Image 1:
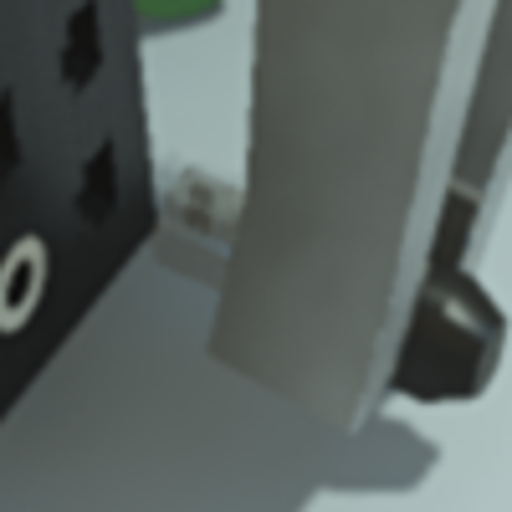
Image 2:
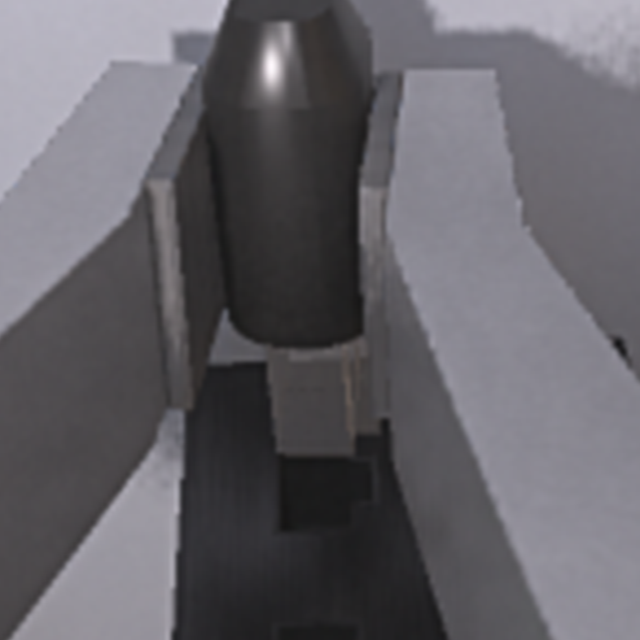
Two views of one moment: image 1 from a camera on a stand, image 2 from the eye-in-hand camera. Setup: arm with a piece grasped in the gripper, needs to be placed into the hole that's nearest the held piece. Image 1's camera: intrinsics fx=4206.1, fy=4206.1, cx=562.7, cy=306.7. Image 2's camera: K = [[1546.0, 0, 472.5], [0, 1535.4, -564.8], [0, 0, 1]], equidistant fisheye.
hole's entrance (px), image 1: (100, 185)
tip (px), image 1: (172, 214)
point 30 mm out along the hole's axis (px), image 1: (307, 252)
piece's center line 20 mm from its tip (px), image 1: (310, 277)
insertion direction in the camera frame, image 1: [-0.90, -0.29, 0.32]
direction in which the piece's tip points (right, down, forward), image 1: [-0.89, -0.40, 0.21]
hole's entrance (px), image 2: (313, 483)
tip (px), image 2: (320, 416)
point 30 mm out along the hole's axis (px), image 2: (285, 278)
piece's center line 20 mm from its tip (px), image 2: (304, 249)
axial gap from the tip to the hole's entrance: 11 mm
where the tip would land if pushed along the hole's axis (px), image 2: (329, 487)
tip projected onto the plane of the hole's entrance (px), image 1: (94, 189)
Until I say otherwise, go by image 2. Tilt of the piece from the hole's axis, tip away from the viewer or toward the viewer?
toward
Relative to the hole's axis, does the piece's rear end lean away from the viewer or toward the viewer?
away
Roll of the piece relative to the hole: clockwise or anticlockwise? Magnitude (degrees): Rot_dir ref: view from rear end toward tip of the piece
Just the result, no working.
clockwise, 5.6 degrees
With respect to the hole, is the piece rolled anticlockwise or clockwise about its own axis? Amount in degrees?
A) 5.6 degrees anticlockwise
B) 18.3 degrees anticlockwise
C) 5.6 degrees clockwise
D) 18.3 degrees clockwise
C
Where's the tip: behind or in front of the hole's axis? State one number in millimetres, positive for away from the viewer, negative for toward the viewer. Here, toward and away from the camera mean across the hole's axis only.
-1
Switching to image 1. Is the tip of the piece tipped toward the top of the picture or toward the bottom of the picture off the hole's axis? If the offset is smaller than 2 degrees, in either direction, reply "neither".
up
